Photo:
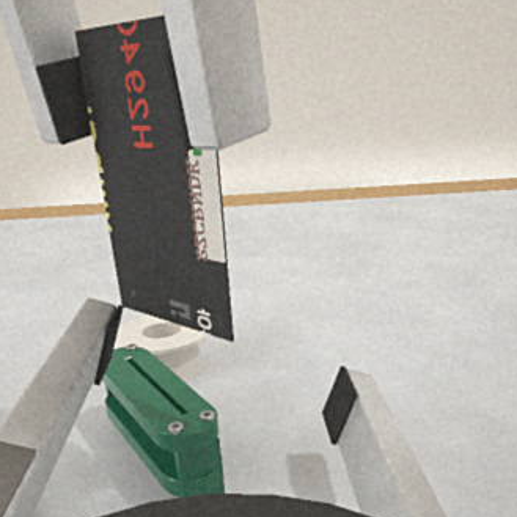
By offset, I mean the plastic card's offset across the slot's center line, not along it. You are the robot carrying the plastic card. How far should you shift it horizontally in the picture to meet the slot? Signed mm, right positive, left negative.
-9.7 mm

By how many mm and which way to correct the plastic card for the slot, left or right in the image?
9.7 mm left

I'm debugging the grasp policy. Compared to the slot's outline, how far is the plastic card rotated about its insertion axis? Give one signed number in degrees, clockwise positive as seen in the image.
-17°

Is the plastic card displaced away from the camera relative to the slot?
No

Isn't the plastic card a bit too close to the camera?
Yes

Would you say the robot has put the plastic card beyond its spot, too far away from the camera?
No
